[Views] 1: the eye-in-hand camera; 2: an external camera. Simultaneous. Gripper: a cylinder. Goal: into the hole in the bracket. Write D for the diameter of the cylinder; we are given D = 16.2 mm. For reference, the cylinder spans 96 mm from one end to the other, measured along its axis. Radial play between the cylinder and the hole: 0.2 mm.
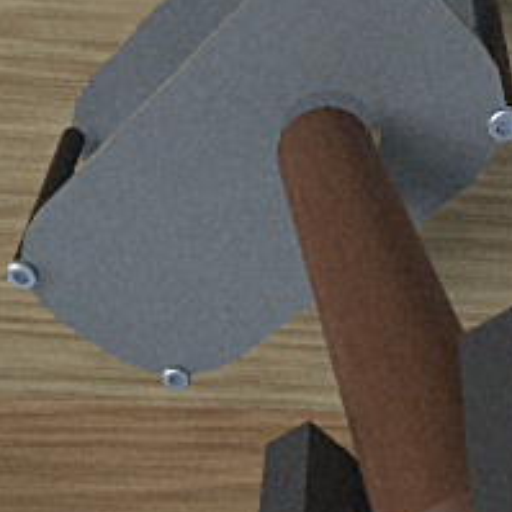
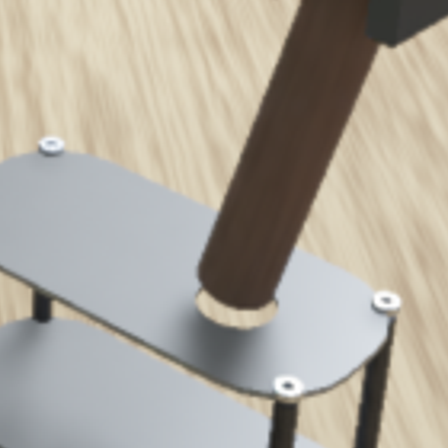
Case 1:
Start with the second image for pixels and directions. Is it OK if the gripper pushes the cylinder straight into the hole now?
No. Tilt the cylinder's back end 12° to the left and 8° further from the camera, pivoting on its tip. Shift the cylinder 1.0 mm to the right and 0.7 mm nearer to the camera. Then push it straight in.
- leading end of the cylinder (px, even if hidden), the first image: [324, 151]
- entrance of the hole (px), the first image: [330, 136]
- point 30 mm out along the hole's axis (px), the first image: [323, 248]
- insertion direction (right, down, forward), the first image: [0.00, -0.74, 0.67]
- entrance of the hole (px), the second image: [237, 301]
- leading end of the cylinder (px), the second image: [233, 286]
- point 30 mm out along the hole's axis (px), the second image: [250, 176]
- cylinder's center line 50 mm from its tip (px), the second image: [307, 102]
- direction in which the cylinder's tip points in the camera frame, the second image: [-0.18, 0.80, 0.58]
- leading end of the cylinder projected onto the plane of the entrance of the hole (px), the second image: [232, 299]
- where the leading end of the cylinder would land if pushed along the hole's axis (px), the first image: [324, 140]

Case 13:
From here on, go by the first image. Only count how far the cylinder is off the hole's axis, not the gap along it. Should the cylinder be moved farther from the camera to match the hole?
No

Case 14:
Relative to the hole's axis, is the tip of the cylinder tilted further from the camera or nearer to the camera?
further

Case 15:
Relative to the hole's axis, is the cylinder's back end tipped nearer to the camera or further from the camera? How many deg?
nearer, 10°
